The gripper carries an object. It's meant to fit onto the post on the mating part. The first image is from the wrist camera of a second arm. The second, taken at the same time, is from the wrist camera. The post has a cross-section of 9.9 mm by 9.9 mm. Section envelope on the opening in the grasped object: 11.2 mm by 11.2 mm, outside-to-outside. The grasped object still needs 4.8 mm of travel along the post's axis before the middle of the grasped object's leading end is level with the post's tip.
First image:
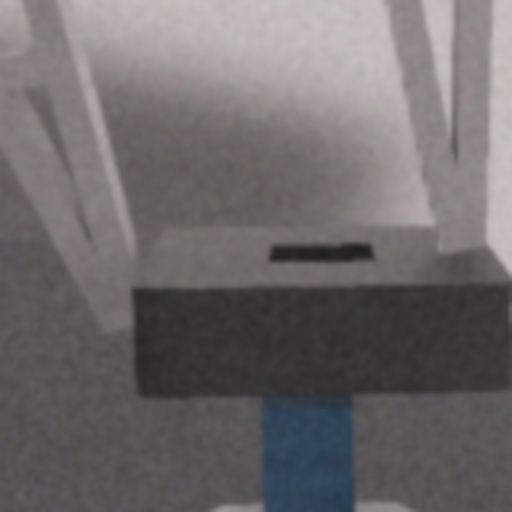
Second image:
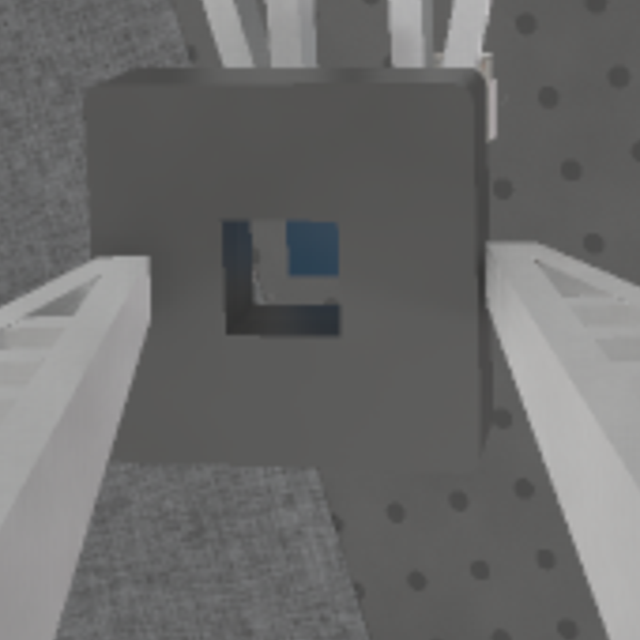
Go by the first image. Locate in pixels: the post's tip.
[307, 395]

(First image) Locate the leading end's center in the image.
[323, 350]

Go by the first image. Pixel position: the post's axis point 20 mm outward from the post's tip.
[304, 214]

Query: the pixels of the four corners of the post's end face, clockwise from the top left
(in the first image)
[263, 384], [350, 383], [353, 407], [261, 409]

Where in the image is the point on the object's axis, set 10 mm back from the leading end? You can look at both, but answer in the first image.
[321, 261]

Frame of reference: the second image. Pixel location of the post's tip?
[333, 230]

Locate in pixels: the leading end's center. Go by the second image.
[306, 250]

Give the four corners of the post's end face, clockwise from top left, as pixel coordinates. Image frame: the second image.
[284, 182], [379, 183], [381, 277], [288, 276]

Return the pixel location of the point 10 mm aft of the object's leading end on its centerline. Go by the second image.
[283, 276]

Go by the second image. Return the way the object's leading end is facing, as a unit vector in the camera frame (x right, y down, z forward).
[0.16, -0.14, 0.98]

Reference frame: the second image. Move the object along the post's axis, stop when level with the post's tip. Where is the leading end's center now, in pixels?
[316, 239]

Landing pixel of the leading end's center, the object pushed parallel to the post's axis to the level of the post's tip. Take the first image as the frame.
[323, 393]

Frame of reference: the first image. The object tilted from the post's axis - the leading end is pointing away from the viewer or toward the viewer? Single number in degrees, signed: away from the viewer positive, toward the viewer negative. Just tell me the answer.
0

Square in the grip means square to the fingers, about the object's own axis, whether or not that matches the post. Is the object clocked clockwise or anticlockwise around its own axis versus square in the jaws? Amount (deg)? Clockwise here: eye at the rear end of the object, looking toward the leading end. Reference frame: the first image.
0°

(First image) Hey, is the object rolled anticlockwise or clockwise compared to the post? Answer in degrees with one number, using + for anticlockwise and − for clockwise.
0

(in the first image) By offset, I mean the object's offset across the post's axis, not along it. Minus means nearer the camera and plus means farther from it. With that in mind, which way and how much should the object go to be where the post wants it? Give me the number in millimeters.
-1.0 mm

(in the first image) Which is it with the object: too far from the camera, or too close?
Too far from the camera, 1.0 mm.

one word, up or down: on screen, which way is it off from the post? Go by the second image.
down
